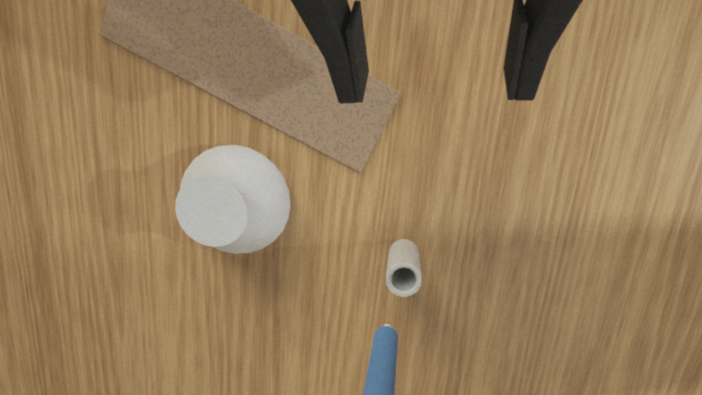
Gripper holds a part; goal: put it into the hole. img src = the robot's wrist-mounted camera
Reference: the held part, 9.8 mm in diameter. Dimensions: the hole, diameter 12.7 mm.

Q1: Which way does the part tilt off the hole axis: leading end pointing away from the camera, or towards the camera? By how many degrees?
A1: 2° away
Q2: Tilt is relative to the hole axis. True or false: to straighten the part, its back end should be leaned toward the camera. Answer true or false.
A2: false
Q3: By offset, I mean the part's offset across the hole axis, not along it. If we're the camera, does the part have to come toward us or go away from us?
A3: toward us
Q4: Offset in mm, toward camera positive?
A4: -7.4 mm
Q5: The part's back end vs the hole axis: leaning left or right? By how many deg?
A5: 1° left
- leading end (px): [387, 323]
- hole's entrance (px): [403, 280]
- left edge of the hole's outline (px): [391, 279]
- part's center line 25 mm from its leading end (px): [384, 351]
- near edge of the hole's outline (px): [404, 268]
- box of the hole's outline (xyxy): [391, 268, 416, 291]
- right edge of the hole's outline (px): [416, 280]
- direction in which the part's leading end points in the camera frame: [0.05, -0.24, 0.97]
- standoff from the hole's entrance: 34.1 mm
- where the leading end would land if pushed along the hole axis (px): [390, 293]
